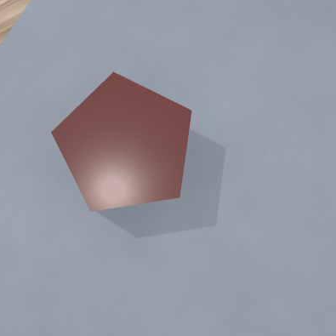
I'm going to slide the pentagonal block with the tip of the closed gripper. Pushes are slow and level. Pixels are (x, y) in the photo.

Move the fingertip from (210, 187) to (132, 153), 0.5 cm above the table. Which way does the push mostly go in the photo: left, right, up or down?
left

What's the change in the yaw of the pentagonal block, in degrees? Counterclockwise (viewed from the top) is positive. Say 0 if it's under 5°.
0
